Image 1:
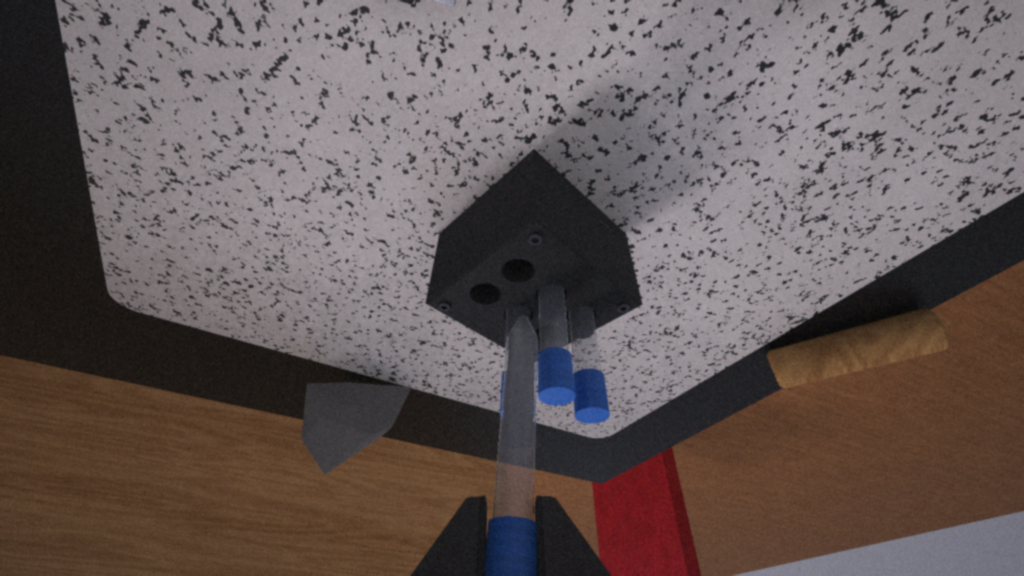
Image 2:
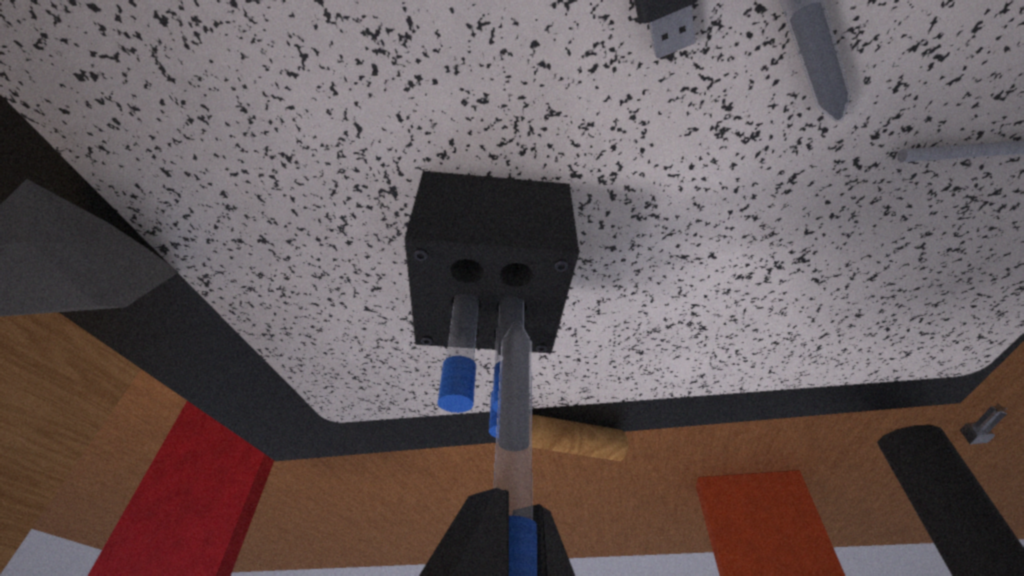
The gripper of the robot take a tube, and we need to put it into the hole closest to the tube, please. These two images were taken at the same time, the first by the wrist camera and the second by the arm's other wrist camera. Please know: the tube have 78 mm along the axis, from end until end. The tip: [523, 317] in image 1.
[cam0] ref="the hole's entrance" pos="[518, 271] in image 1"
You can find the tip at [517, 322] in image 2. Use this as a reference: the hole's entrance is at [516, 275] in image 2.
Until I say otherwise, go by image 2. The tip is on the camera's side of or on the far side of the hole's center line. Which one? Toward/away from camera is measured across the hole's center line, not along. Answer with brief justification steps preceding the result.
Image 2: tip at [517, 322], hole at [516, 275]
Image 1: tip at [523, 317], hole at [518, 271]
Let g be the gap along the axis, d the offset away from image 2's camera, and s the offset to the right in image 2
s ≈ 0.4 mm
In image 2 it looks 16.0 mm out along the axis: 0.7 g + 0.71 d = 16.0
In image 1 it looks 2.0 mm across the axis (right is positive): 0.79 d + 0.62 s = 2.0
Solving: g = 20.6 mm, d = 2.2 mm
=> far side
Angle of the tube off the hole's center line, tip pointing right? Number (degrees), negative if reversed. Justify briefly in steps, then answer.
Tip at [517, 322]
50 mm back along its center line: [513, 470]
If it were straight, that would be at [516, 473]
The difference has a component of 3.5 px left
At about 3.89 px/mm, that's 3.5 / 3.89 = 0.9 mm
Its tail end leans asin(0.9 / 50) = 1° that way, so its tip points right
=> 1
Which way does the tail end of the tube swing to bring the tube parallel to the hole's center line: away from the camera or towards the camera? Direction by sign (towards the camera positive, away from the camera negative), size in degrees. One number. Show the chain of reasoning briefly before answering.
If it were straight, the tube would be seen about 51° from end-on
It's seen about 49° from end-on
Its tail end leans 51 - 49 = 2° towards the camera, so its tip points away from the camera
=> -2
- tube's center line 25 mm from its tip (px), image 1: [520, 383]
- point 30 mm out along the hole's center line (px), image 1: [517, 338]
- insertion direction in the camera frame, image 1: [0.02, -0.73, 0.68]
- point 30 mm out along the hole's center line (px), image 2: [515, 341]
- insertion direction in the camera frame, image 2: [0.01, -0.72, 0.69]
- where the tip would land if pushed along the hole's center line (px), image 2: [517, 279]
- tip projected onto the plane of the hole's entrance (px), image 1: [523, 273]
